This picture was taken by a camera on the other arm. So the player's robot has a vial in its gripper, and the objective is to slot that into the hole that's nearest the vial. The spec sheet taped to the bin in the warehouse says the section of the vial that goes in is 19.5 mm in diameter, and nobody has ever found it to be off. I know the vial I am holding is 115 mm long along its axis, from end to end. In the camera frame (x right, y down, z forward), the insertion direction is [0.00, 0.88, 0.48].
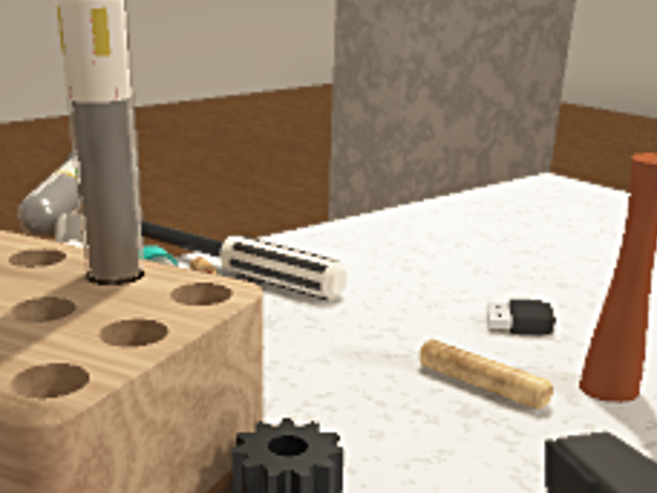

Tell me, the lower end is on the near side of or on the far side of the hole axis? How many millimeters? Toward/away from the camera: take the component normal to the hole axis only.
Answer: Unclear from this view: probably between 9 mm to the near side and 4 mm to the far side. I'd look again from closer, or from another side.
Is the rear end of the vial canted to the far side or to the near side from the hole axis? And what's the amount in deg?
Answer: 0.0 degrees
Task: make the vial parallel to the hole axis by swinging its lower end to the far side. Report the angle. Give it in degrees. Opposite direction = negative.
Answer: 0.0
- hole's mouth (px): [115, 274]
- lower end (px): [114, 271]
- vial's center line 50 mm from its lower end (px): [101, 119]
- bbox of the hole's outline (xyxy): [84, 264, 145, 285]
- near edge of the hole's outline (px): [116, 285]
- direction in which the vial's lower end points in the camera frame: [0.00, 0.88, 0.48]
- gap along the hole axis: 1 mm
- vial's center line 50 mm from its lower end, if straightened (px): [101, 119]
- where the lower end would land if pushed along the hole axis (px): [115, 274]
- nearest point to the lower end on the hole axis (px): [114, 271]
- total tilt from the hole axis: 0.0 degrees
